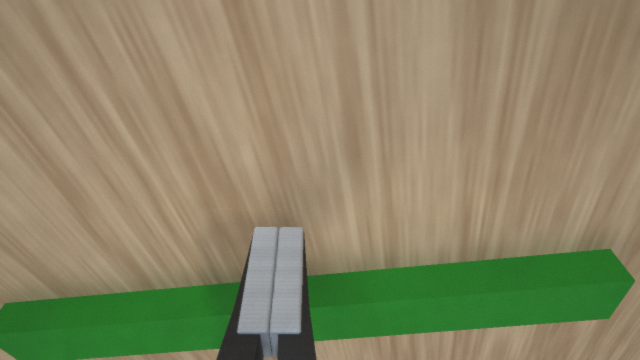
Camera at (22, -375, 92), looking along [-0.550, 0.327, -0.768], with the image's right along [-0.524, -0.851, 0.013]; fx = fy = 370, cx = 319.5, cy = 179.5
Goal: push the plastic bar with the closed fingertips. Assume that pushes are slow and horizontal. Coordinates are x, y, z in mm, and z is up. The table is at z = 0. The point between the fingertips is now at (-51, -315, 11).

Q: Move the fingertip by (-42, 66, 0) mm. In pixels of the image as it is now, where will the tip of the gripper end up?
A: (214, 345)

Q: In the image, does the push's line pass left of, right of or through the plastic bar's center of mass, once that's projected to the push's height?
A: Left of it

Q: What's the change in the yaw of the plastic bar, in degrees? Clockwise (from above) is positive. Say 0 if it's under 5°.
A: -15

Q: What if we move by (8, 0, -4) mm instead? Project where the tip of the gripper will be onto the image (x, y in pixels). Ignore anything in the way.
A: (267, 219)

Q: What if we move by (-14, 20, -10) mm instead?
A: (260, 259)
